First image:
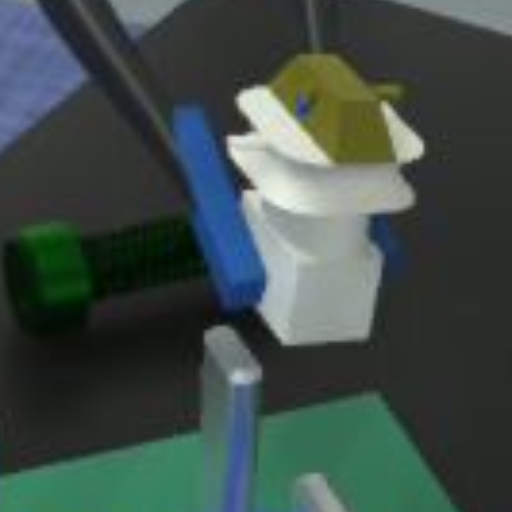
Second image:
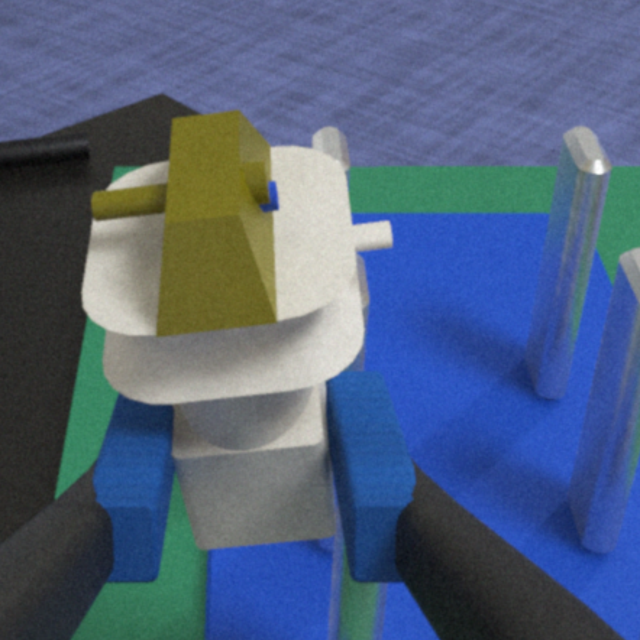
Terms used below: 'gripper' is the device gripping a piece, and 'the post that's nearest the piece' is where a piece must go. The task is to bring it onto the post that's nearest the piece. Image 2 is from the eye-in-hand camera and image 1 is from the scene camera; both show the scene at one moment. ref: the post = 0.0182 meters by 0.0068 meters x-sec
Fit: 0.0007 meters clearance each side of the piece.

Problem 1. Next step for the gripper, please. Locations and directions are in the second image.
Swing the piece's back end 8 degrees to the right and 5 degrees away from the viewer, pivoting on its leading end. Move the piece 14.1 mm to the right and 5.7 mm away from the viewer. Then push it straight on.
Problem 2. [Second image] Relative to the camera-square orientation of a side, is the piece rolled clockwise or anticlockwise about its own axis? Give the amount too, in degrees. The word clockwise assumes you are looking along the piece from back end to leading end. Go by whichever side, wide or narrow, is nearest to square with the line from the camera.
7 degrees clockwise
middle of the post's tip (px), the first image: [233, 347]
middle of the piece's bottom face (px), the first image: [297, 304]
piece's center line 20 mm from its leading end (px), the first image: [314, 210]
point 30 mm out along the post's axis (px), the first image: [239, 212]
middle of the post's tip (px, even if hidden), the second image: [369, 455]
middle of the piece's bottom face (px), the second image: [264, 459]
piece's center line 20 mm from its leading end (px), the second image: [241, 349]
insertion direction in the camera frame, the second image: [0.01, 0.81, 0.59]
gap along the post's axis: 3.3 mm
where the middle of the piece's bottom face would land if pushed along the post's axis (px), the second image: [263, 477]
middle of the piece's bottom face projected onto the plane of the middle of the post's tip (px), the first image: [297, 318]
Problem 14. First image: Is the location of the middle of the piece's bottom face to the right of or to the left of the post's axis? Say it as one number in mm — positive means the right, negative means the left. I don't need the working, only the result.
11.6
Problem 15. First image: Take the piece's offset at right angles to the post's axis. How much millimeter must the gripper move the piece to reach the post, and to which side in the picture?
11.6 mm to the left
